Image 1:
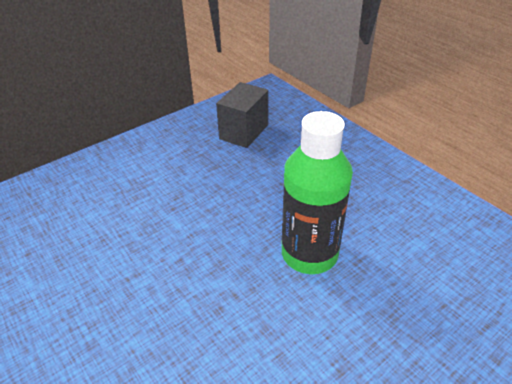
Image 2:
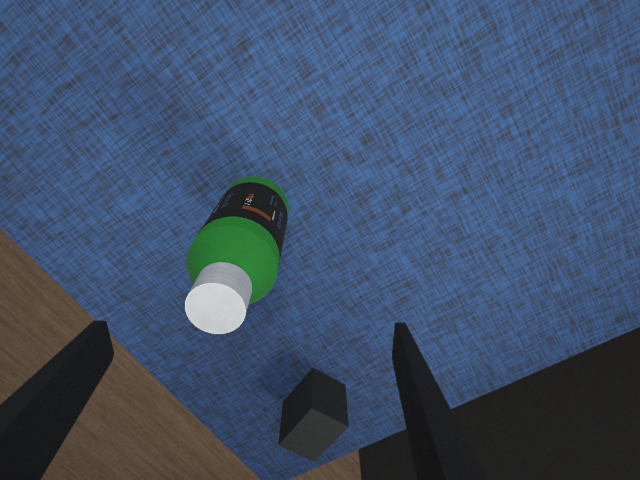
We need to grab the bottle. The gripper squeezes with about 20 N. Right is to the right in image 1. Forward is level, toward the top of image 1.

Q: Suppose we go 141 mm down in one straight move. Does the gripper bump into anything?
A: No.
